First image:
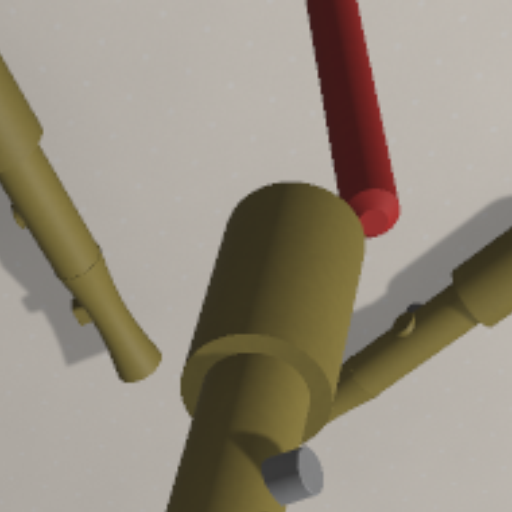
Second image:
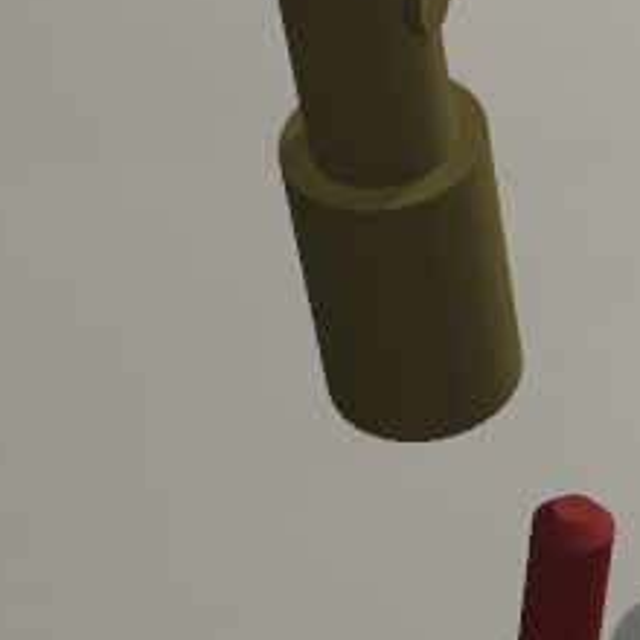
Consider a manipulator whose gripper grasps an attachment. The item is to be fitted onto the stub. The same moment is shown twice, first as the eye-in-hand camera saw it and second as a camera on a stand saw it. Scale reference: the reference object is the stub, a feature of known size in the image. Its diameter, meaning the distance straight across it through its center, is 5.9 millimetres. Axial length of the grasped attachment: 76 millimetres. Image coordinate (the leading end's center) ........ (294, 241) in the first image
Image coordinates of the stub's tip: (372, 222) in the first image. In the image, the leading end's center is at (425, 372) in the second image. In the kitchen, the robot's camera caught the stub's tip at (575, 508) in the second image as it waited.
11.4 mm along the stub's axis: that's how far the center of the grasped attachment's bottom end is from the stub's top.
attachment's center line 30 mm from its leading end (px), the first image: (238, 462)
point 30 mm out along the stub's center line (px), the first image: (410, 423)
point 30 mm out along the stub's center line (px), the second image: (620, 156)
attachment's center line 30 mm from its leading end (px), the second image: (364, 37)
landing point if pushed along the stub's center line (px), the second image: (413, 500)
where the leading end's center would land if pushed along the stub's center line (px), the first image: (285, 170)
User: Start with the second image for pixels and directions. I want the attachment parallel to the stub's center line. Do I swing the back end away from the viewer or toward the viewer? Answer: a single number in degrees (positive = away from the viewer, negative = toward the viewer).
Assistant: 9
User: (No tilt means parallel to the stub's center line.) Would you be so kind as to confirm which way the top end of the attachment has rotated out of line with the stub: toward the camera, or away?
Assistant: Toward
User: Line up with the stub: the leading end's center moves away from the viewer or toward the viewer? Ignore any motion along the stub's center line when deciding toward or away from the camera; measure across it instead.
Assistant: away
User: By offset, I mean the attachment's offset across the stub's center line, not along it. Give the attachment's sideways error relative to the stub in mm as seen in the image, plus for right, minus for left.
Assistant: -11.4 mm
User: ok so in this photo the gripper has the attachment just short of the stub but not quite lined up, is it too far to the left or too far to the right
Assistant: too far to the left
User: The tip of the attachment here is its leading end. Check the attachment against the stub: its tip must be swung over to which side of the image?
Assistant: Left
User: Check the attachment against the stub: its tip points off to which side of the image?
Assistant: Right
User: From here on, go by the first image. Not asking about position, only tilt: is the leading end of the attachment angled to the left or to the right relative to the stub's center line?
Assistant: right
